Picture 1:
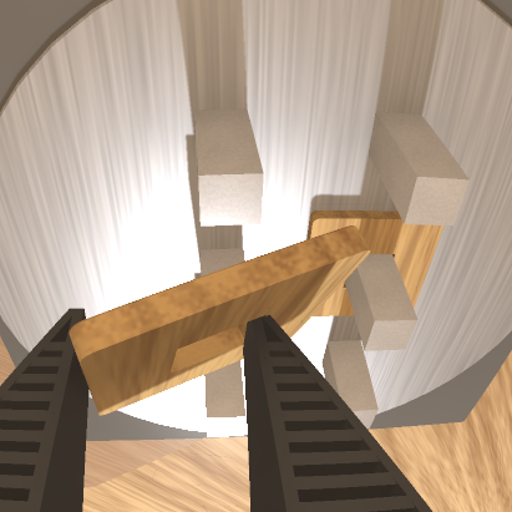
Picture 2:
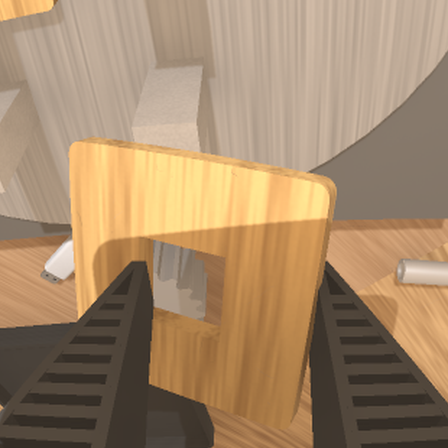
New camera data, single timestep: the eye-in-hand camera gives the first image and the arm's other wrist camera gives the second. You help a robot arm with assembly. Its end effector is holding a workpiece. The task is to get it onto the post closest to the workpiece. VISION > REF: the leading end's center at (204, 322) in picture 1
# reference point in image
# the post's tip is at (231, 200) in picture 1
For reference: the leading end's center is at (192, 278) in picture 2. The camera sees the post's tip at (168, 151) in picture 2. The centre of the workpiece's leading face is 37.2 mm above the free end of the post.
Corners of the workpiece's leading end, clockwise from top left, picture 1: (66, 325), (360, 221), (281, 321), (91, 396)
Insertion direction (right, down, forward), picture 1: [0.00, -0.79, 0.61]
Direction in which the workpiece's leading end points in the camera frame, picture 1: [-0.39, -0.89, 0.22]
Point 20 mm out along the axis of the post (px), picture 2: (158, 210)
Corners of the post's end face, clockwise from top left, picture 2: (131, 127), (196, 122), (203, 173), (143, 178)
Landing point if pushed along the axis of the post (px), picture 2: (202, 152)
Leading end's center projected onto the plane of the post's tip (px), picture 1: (197, 197)
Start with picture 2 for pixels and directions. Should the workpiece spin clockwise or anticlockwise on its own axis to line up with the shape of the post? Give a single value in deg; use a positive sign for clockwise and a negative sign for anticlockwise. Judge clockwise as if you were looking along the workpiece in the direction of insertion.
-4
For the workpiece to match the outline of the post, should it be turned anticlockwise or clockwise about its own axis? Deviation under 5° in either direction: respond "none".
none
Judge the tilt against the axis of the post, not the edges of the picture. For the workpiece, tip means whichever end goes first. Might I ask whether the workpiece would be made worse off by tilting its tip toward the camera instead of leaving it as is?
No
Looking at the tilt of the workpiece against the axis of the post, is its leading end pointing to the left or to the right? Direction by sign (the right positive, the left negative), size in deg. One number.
27
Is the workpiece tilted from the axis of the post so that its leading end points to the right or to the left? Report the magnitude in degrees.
Right, 27°
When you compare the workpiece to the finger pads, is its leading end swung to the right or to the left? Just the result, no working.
Right
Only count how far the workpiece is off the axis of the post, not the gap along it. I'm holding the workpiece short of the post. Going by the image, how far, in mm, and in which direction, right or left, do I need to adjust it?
7.5 mm, left
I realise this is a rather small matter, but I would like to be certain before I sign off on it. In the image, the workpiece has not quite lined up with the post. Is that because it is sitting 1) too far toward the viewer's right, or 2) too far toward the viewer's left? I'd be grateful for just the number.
1
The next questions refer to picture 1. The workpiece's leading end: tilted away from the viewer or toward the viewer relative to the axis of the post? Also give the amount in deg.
Toward, 26°
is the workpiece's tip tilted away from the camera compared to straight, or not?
no
